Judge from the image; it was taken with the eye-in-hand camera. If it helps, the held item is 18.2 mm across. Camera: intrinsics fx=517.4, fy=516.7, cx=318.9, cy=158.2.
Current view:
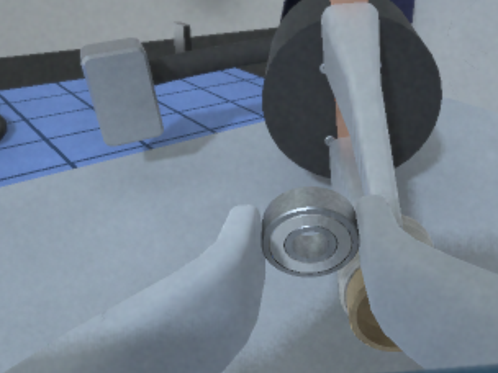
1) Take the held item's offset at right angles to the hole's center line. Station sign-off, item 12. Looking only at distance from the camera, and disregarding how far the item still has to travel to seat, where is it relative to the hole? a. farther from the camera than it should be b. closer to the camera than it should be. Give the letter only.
b
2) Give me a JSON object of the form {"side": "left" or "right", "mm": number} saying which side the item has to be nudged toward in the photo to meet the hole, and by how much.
{"side": "right", "mm": 16}
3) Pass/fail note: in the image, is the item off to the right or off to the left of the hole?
Off to the left
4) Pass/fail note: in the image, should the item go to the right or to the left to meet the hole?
To the right
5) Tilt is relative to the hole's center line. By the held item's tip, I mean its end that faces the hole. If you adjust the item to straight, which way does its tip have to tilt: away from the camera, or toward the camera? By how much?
Away from the camera, 12 degrees
